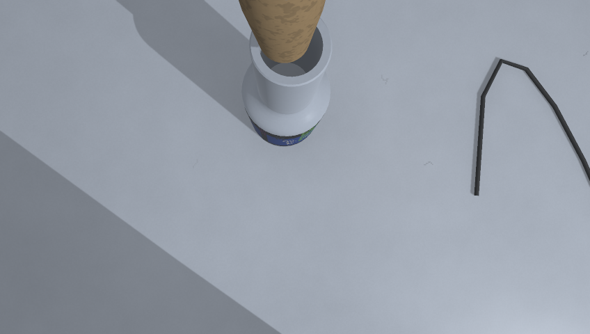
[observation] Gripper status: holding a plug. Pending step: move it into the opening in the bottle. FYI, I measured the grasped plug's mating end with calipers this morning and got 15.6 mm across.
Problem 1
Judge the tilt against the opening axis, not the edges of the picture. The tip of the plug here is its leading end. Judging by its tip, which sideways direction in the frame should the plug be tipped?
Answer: Left
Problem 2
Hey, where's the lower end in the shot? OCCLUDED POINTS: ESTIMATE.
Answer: (284, 37)
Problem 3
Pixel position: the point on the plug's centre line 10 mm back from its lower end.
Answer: (283, 16)
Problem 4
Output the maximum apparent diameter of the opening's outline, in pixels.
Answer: 65 px
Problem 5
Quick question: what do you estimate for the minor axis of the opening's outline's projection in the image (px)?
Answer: 62 px
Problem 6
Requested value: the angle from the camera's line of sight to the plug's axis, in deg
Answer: 23.6°
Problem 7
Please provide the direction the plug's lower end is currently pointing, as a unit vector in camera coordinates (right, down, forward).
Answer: [-0.02, 0.06, 1.00]
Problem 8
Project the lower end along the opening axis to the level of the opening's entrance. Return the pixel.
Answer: (283, 45)
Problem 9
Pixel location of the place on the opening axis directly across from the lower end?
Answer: (291, 36)
